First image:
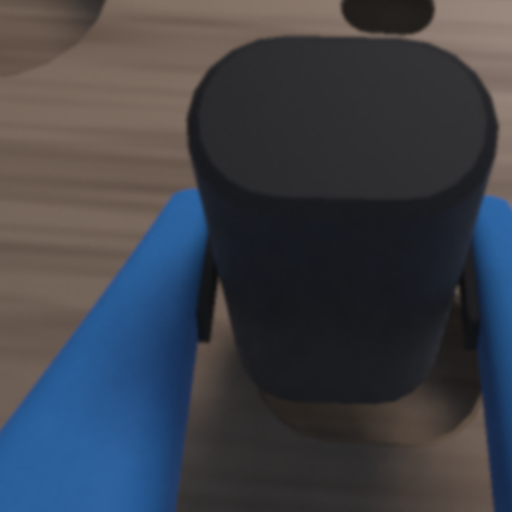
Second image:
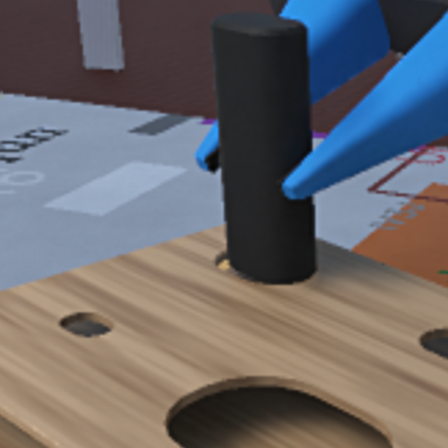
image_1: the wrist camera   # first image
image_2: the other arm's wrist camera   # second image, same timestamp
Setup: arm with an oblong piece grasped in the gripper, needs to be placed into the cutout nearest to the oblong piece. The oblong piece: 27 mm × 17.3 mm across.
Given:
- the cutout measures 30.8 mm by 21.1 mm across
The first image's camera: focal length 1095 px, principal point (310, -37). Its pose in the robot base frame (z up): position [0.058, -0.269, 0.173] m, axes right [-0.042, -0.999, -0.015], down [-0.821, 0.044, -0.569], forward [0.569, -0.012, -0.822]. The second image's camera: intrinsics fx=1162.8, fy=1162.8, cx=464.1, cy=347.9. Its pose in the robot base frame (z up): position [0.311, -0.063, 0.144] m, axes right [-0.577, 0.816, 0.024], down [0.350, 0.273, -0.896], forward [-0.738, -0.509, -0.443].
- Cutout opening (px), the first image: (370, 355)
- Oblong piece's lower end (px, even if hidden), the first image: (336, 338)
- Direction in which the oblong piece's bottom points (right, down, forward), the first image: [0.01, 0.57, 0.82]
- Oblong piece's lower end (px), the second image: (272, 269)
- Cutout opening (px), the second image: (266, 263)
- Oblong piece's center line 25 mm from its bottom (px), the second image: (267, 181)
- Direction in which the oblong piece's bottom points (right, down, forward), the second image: [-0.02, 0.90, 0.44]
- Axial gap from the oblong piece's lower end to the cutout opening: 0.2 mm
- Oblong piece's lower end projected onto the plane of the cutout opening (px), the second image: (272, 270)
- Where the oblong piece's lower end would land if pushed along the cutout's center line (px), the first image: (336, 338)
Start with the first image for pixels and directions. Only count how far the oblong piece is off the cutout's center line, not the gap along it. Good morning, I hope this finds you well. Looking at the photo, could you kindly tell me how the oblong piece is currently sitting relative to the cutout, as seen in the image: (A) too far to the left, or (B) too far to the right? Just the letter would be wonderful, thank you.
A
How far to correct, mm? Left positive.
-4.7 mm
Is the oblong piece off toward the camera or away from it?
away
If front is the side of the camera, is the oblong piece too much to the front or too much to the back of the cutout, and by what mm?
Too much to the back, 1.8 mm.
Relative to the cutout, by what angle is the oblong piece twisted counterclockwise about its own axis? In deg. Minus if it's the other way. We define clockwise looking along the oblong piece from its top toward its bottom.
+2.9
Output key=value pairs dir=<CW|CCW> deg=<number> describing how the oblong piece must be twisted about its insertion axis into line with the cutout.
dir=CW deg=2.9
